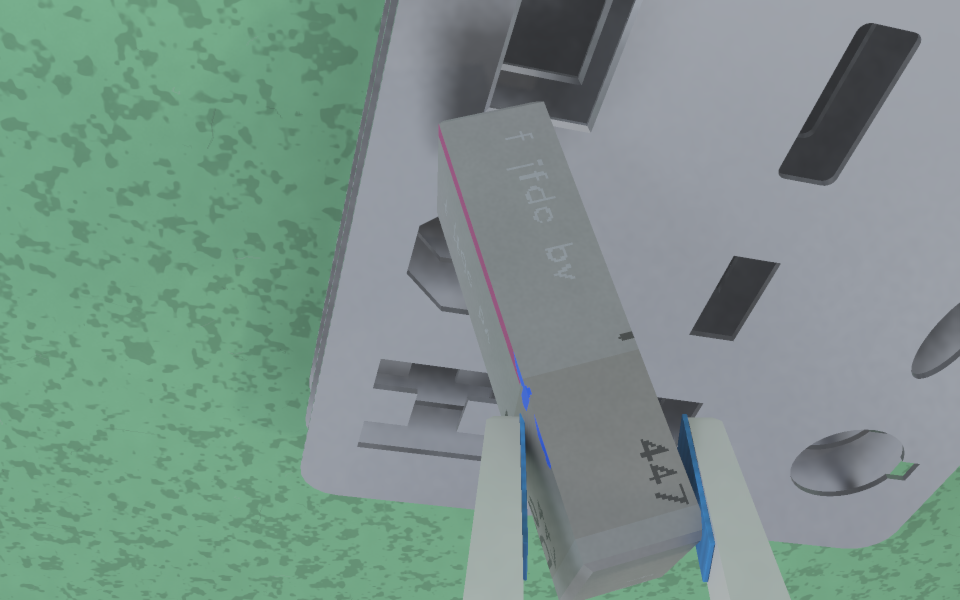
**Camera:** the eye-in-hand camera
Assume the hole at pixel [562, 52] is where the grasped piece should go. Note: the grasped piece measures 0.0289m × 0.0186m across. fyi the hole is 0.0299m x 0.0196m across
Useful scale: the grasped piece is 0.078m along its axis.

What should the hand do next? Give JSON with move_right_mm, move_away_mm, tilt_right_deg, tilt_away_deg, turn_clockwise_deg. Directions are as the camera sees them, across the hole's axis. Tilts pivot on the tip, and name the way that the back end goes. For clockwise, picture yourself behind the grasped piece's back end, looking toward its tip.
{"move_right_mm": 16.1, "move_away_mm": -11.9, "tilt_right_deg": -11, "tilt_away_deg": -21, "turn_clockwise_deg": 14}
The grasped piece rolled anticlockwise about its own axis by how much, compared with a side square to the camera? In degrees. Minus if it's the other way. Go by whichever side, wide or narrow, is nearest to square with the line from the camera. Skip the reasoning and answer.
-13.5
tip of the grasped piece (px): (485, 154)
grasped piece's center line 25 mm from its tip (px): (526, 272)
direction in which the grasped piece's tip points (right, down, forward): [-0.28, -0.87, 0.40]
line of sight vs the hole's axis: 32.2°
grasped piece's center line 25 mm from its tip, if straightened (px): (491, 246)
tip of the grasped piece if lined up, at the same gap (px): (568, 88)
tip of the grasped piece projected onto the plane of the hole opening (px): (482, 117)
